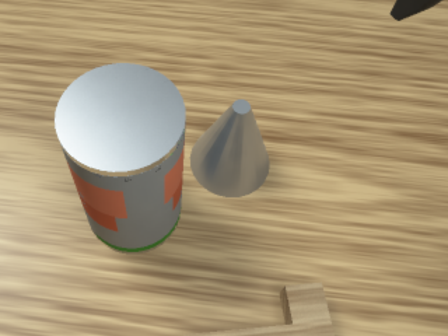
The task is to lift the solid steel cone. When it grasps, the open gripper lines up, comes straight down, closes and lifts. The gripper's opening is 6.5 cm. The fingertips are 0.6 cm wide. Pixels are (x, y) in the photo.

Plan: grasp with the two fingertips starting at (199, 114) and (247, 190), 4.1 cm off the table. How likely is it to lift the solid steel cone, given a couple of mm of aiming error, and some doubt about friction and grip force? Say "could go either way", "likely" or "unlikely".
unlikely
